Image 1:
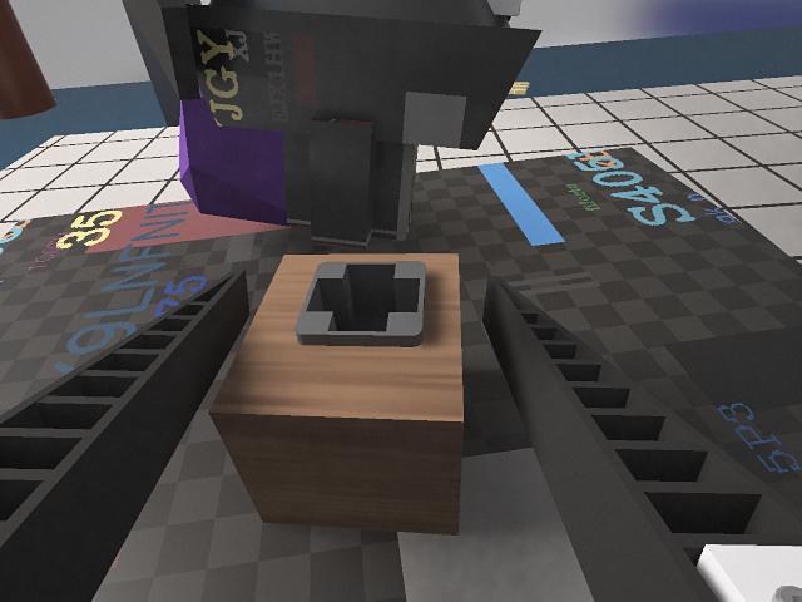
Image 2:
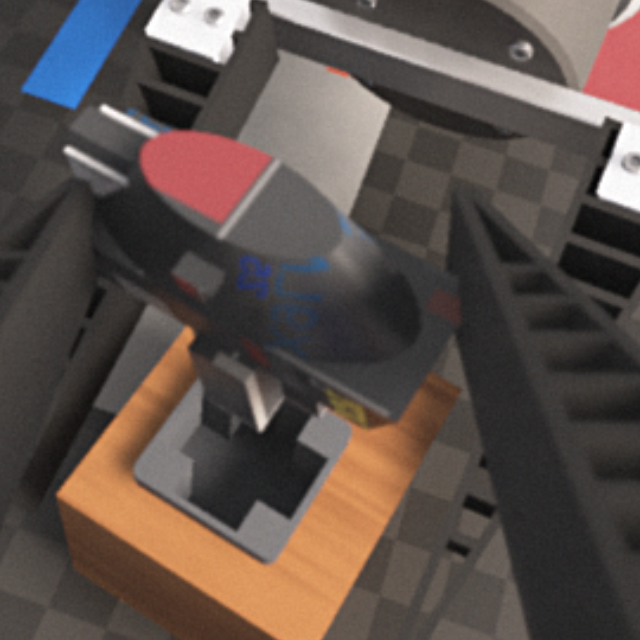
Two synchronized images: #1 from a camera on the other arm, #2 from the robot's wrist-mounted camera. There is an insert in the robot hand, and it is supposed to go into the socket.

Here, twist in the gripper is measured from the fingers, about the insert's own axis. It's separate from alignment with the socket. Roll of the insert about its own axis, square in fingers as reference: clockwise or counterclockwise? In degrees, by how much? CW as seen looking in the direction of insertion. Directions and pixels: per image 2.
clockwise, 31.8°
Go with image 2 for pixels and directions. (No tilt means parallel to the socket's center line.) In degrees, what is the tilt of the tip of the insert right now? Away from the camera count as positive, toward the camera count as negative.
+5.1°
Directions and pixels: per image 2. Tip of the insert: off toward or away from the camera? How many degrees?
Away, 5.1°
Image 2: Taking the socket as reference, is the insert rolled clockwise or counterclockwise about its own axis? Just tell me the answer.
clockwise
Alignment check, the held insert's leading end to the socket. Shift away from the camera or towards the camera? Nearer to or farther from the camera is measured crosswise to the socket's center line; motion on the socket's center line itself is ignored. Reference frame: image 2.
towards
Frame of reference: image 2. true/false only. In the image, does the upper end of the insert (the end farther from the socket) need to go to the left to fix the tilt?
false
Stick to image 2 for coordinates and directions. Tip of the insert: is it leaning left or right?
Right.
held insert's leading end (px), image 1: (351, 225)
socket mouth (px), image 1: (364, 294)
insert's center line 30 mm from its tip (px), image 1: (355, 63)
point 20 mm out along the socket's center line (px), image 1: (355, 224)
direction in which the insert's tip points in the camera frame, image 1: [-0.06, 0.85, 0.53]
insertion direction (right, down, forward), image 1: [0.07, 0.77, 0.63]
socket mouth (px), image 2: (245, 449)
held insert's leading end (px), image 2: (275, 359)
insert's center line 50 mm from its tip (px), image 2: (240, 200)
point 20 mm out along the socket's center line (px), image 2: (254, 404)
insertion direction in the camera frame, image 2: [-0.12, 0.52, 0.84]
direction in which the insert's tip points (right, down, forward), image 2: [0.05, 0.48, 0.88]
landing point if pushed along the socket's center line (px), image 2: (263, 417)
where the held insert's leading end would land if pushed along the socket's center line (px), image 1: (363, 312)
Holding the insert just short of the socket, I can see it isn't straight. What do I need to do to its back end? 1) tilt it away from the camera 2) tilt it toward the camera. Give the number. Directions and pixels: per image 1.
2
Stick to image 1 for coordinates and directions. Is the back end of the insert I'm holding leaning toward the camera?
No.
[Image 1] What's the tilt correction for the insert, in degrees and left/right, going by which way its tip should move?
8.7° right
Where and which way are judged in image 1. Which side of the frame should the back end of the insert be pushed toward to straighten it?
Left
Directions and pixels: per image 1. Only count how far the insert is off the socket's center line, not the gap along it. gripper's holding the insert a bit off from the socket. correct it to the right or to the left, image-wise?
to the right
